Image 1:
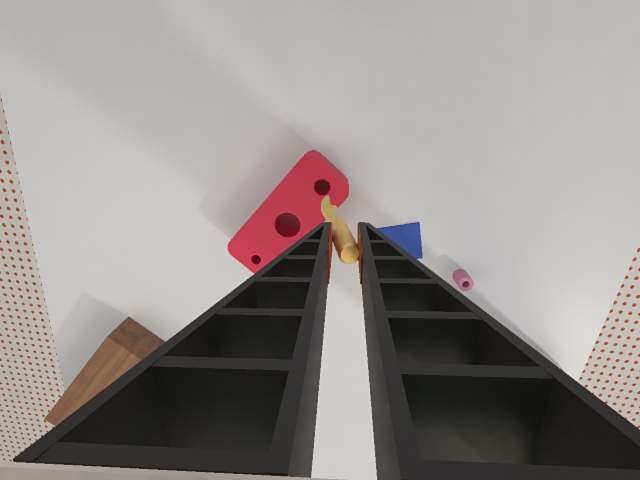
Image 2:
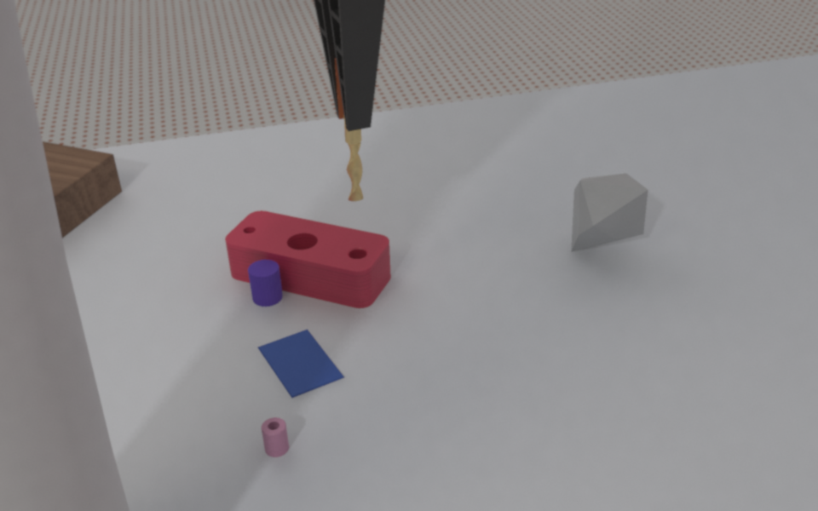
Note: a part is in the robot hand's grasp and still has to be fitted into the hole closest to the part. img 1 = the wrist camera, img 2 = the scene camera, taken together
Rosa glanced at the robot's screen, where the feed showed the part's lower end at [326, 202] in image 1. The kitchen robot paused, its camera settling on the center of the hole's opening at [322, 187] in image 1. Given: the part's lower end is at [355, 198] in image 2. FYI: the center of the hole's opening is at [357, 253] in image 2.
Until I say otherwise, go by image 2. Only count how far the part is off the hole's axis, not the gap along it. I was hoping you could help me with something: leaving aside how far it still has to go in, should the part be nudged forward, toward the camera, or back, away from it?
back

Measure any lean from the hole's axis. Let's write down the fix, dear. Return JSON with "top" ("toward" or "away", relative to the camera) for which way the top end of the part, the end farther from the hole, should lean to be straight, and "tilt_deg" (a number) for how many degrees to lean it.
{"top": "away", "tilt_deg": 10}

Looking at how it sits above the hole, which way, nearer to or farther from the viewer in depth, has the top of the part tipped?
Toward the viewer

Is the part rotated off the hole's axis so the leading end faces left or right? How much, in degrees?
left, 1°

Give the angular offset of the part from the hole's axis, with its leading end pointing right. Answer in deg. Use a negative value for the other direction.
-1

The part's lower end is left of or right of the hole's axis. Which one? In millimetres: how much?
right, 1.0 mm

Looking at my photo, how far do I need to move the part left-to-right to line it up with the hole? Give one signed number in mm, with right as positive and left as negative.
-1.0 mm
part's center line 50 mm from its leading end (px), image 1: [339, 231]
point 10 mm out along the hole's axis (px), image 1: [321, 190]
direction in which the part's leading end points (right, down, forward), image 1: [-0.11, -0.37, 0.92]
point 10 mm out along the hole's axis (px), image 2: [356, 239]
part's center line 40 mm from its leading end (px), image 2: [353, 144]
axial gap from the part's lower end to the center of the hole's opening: 42.2 mm
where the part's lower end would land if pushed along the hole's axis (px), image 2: [359, 257]
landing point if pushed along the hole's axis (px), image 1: [329, 188]

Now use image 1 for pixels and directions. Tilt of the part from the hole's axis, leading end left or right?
left

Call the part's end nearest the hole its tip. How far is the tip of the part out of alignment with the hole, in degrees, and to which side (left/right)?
10 degrees, left
